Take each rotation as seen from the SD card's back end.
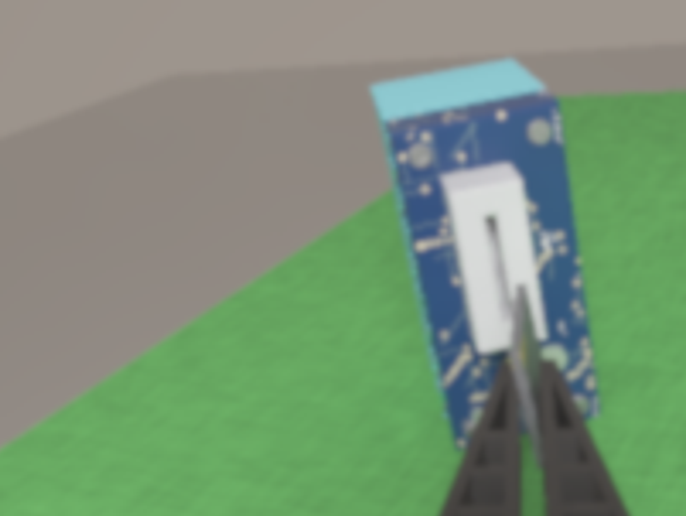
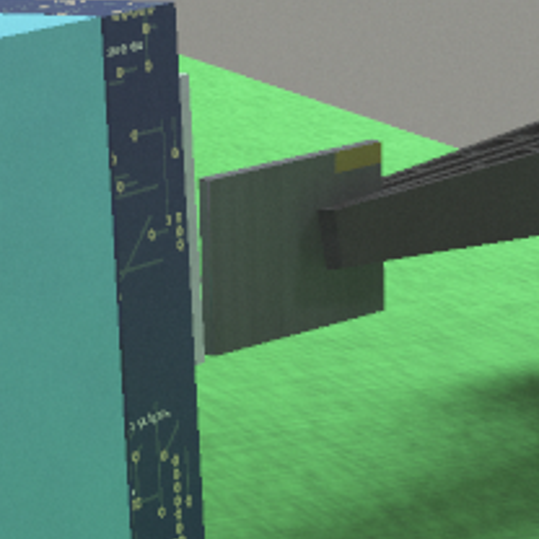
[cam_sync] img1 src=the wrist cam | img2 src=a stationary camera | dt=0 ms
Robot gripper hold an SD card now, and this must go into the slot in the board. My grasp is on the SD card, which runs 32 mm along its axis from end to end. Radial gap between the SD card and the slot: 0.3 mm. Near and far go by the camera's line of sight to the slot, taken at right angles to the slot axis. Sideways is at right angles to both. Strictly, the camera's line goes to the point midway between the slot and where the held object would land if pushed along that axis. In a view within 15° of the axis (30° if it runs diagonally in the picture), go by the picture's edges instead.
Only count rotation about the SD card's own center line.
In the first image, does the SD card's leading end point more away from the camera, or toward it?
away

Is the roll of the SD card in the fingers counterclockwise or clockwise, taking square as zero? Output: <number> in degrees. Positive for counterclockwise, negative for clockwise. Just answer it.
11

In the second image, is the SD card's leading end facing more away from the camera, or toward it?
toward

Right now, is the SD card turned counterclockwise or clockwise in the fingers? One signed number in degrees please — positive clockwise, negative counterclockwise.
-11
